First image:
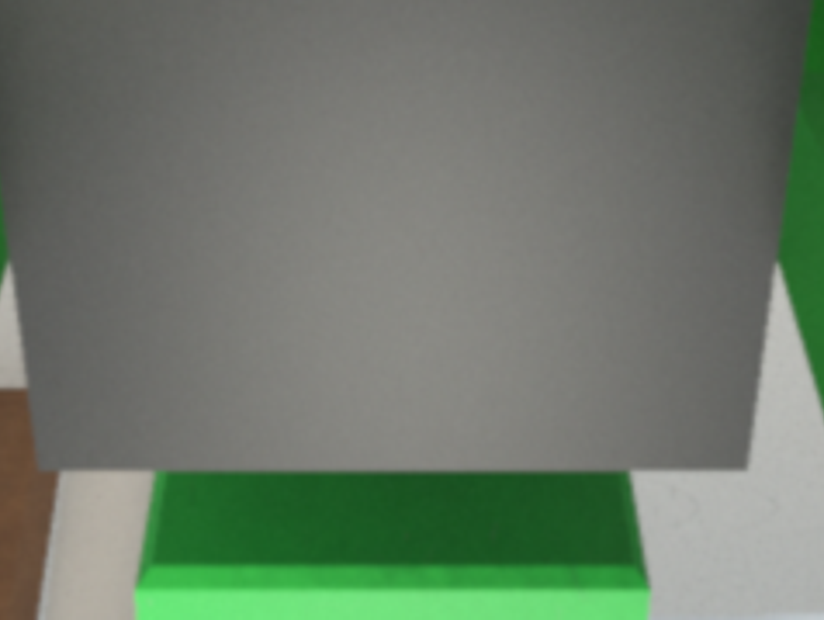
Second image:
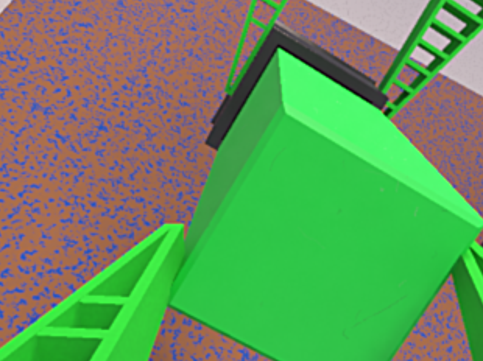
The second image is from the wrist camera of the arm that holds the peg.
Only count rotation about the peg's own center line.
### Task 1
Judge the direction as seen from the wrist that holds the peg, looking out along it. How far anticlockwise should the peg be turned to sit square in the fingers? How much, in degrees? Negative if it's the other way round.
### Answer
29
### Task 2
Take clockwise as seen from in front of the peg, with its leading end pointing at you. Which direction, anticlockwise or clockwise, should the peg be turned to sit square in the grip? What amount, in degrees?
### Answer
29° clockwise
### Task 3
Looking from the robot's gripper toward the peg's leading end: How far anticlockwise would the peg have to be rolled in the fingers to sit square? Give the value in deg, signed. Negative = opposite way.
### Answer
29
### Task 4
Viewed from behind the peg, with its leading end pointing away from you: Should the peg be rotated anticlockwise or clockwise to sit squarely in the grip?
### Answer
anticlockwise
